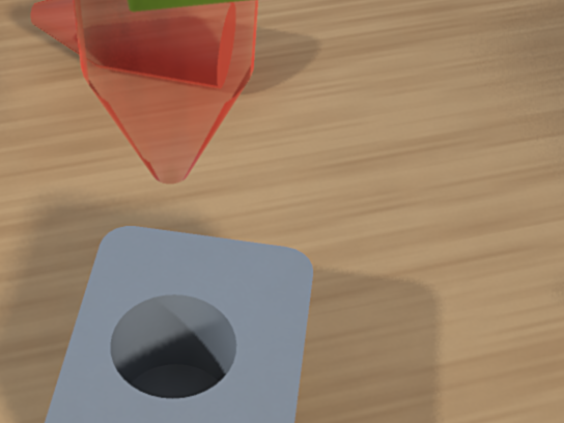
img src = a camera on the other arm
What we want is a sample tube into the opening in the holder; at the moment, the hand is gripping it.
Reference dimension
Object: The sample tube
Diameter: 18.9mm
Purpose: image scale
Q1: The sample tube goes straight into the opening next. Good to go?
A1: Yes. It's lined up and straight, so push it straight in.
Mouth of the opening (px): (173, 344)
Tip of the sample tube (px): (170, 170)
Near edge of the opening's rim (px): (174, 398)
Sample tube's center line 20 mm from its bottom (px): (167, 35)
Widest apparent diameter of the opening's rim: 126 px
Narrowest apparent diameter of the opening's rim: 103 px
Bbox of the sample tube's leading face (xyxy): [151, 156, 189, 184]
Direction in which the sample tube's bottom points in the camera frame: [-0.02, 0.60, 0.80]
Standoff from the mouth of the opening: 37.4 mm
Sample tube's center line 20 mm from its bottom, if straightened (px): (167, 35)
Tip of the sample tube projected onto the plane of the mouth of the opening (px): (174, 342)
